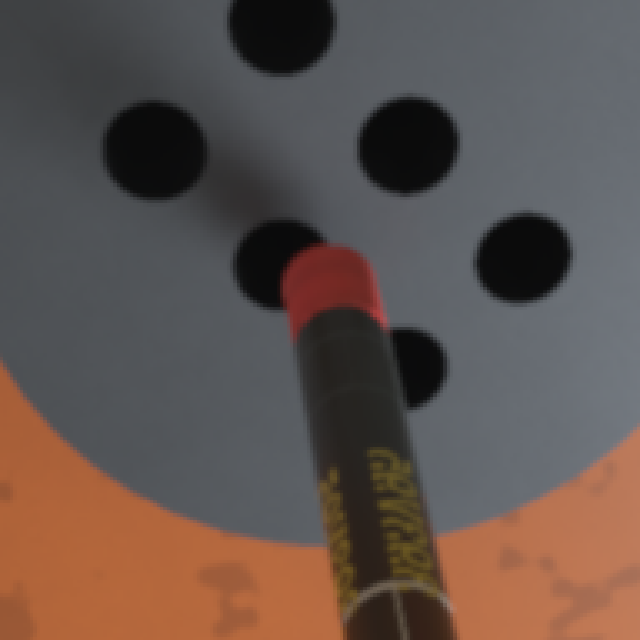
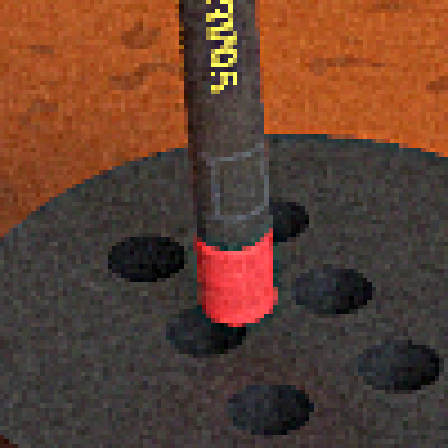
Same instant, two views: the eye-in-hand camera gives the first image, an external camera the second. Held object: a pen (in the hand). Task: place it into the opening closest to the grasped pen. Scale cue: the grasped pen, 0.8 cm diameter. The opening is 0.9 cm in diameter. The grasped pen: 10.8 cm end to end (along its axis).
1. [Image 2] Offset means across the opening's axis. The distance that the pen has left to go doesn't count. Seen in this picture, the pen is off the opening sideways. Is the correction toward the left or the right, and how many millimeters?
Toward the left, 3.5 mm

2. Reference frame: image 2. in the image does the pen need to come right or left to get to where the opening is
left

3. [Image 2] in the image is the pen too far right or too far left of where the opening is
too far right

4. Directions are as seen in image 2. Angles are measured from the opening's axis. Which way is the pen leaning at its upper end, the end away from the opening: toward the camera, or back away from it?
Toward the camera

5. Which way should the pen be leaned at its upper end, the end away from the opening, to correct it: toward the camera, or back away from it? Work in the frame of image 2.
Back away from it

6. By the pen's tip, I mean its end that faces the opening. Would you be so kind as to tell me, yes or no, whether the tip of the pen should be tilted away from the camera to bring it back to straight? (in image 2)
No

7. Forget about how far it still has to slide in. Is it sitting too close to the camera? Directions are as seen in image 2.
Yes
